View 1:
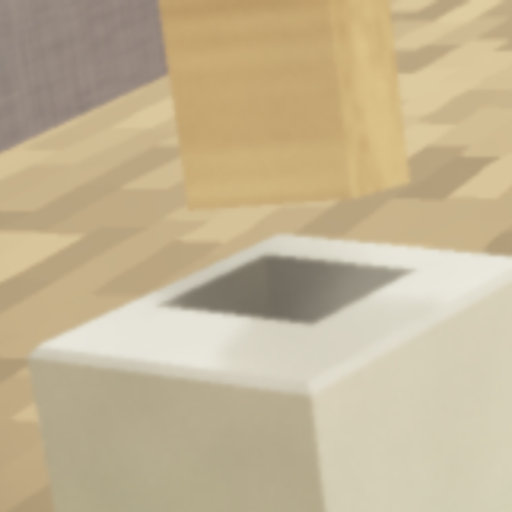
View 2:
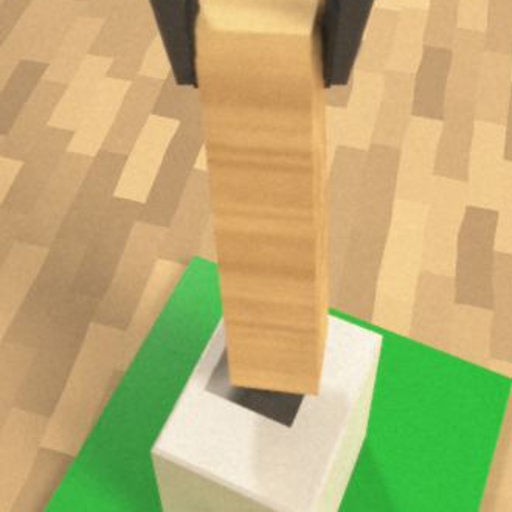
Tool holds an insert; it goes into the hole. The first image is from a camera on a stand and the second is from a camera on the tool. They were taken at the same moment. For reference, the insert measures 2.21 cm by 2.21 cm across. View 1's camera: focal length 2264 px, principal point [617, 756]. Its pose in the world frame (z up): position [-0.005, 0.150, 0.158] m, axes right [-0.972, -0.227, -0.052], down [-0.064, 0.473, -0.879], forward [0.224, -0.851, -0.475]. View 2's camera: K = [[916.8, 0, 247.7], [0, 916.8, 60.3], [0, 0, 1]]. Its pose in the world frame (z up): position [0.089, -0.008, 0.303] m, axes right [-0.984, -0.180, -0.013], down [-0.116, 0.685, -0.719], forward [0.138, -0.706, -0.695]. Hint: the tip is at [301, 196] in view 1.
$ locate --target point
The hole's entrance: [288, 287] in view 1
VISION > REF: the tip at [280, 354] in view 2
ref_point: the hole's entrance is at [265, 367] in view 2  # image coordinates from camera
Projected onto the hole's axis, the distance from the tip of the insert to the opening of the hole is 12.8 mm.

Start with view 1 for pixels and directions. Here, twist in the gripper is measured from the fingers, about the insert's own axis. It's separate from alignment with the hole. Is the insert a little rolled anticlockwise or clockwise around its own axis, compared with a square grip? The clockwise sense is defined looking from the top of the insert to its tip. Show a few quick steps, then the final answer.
Across its tip, its midline runs from [222, 201] to [382, 190]
Square in the fingers, that would run from [218, 203] to [385, 189]
So it's rolled about 10° clockwise
Answer: Clockwise

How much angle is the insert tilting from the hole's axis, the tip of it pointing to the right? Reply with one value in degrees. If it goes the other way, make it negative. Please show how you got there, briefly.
Tip at [301, 196]
20 mm back along its center line: [281, 33]
If it were straight, that would be at [282, 36]
The difference has a component of 1.2 px to the left
At about 7.98 px/mm, that's 1.2 / 7.98 = 0.2 mm
Its top leans asin(0.2 / 20) = 1° that way, so its tip points to the right
Answer: 1

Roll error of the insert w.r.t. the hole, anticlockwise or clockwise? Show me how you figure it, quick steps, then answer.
Across its tip, its midline runs from [222, 201] to [382, 190]
Matched to the hole, that would run from [233, 199] to [372, 192]
So it's rolled about 14° anticlockwise
Answer: Anticlockwise

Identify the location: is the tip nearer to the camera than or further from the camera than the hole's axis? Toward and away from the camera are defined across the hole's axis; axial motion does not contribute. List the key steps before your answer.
View 1: tip at [301, 196], hole at [288, 287]
View 2: tip at [280, 354], hole at [265, 367]
Let g be the gap along the axis, d the offset away from view 1's camera, and s the offset to the right in view 1
s ≈ 3.2 mm
In view 1 it looks 11.3 mm out along the axis: 0.96 g + 0.28 d = 11.3
In view 2 it looks 3.3 mm out along the axis: 0.46 g + 0.87 d + 0.19 s = 3.3
Solving: g = 12.9 mm, d = -3.7 mm
Answer: Nearer

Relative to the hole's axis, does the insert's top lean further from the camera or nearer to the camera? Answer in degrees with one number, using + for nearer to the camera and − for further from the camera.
-10

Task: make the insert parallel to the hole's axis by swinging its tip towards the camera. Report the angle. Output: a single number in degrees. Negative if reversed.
-10
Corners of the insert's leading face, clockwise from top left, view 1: [188, 210], [255, 193], [409, 182], [352, 199]
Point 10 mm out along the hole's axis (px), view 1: [278, 212]
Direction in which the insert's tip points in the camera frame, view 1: [0.09, 0.95, 0.31]
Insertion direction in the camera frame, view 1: [0.05, 0.88, 0.47]
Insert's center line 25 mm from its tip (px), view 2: [277, 287]
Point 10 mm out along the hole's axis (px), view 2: [265, 349]
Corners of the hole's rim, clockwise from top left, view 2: [243, 312], [326, 346], [290, 428], [203, 389]
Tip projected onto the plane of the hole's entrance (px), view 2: [280, 377]
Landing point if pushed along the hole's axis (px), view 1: [313, 293]
